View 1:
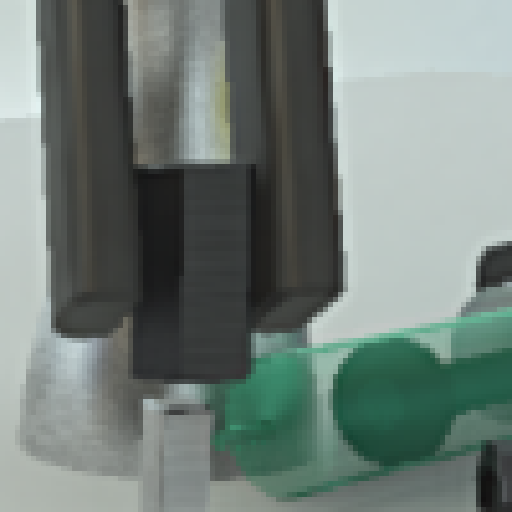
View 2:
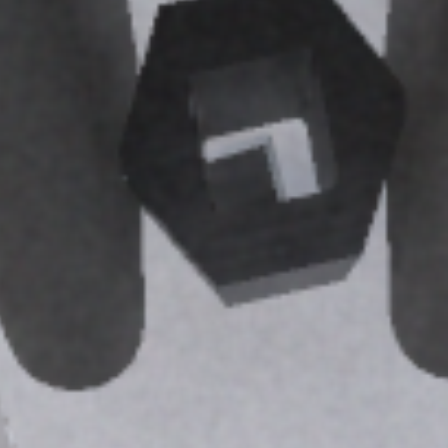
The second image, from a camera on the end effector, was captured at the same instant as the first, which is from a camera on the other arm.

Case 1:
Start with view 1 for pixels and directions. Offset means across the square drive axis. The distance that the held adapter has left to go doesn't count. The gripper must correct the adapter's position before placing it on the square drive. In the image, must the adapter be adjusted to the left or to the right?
To the left

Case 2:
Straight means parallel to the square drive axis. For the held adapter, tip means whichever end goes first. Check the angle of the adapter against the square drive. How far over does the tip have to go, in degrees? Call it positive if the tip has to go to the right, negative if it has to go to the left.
-2°

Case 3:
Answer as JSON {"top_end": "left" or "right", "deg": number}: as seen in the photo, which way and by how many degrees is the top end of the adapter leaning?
{"top_end": "left", "deg": 2}

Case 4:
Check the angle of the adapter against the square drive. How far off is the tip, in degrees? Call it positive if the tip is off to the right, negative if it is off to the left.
+2°

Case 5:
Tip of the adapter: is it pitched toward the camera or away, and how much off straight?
Toward, 3°

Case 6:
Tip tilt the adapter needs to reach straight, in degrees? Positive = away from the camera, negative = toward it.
+3°

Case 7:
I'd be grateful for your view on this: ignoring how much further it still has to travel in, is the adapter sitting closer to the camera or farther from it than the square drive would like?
farther

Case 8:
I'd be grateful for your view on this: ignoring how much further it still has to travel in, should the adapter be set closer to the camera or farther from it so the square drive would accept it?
closer

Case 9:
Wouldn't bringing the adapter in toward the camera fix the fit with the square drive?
Yes
